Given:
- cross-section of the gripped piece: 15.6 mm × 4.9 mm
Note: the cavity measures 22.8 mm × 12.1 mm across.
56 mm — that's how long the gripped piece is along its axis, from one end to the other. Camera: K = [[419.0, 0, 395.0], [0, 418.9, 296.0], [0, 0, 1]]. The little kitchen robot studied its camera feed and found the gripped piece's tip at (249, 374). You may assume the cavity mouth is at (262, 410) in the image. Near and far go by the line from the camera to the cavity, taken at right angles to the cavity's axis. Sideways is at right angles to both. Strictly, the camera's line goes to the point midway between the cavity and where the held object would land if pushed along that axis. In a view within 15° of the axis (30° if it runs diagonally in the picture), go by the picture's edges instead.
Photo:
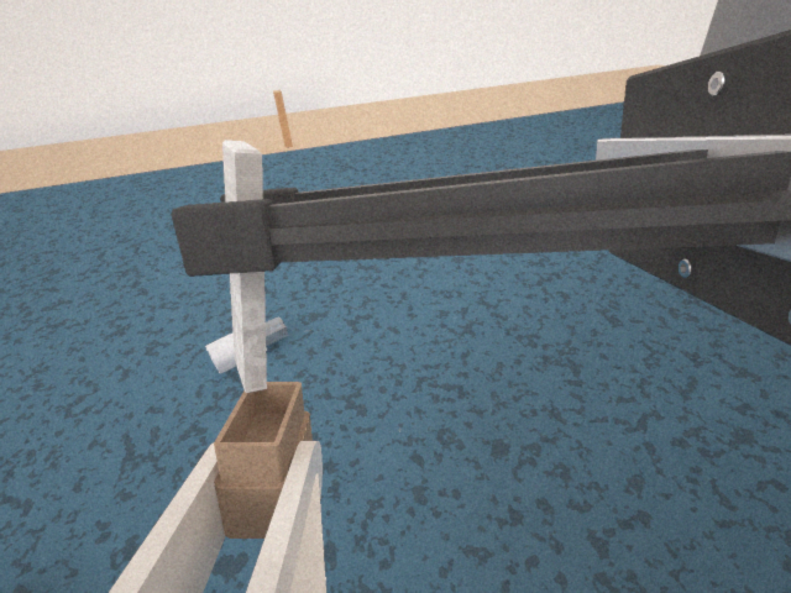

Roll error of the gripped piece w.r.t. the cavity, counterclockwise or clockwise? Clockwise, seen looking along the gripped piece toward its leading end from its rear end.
counterclockwise
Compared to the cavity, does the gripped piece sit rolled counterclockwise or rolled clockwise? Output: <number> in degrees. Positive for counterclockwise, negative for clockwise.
28
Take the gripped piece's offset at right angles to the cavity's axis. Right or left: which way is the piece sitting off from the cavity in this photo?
left
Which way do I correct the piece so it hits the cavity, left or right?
right
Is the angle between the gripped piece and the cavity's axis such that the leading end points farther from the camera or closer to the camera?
farther
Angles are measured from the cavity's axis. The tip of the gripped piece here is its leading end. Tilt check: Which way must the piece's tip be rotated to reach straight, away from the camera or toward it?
The tip must be rotated 4° toward the camera.
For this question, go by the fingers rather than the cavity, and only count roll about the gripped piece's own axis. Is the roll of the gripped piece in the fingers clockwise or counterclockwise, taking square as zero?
counterclockwise
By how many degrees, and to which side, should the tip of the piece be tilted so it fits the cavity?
5° to the right
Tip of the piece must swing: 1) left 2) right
2
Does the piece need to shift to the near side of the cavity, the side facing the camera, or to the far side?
near
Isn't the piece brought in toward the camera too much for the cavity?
No
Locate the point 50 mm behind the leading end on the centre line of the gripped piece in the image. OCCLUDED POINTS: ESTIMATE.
(242, 172)
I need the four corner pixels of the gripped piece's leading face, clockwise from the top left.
(237, 361), (251, 358), (263, 389), (247, 393)
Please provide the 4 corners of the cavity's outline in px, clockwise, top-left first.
(252, 384), (296, 384), (274, 442), (220, 442)
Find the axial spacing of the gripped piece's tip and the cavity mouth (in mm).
7.0 mm
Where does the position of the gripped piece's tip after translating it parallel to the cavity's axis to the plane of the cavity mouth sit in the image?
(253, 398)
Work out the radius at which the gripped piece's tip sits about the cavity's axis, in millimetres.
6.5 mm
